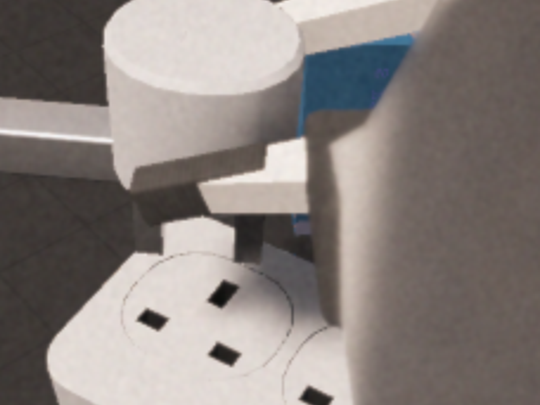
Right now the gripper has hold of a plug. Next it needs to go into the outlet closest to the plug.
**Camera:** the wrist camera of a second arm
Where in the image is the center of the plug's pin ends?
(204, 226)
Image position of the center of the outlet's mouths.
(208, 312)
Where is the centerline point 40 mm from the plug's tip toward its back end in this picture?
(205, 76)
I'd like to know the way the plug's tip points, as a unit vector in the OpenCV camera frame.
[-0.08, 0.65, 0.75]
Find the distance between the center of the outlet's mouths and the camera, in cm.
22.8 cm
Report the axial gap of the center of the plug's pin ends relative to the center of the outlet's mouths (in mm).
31 mm
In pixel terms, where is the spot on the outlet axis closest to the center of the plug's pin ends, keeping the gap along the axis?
(204, 227)
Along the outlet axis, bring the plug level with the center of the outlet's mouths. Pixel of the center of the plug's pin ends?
(208, 312)
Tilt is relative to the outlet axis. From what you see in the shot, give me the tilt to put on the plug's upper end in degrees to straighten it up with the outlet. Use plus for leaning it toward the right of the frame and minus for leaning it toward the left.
-2°
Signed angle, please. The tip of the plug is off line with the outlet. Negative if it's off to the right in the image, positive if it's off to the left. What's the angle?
2°
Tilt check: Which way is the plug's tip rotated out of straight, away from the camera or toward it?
The tip is rotated 3° toward the camera.
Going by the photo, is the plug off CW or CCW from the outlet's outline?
It's off 26° CCW.
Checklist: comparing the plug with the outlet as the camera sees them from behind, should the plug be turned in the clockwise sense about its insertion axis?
Yes
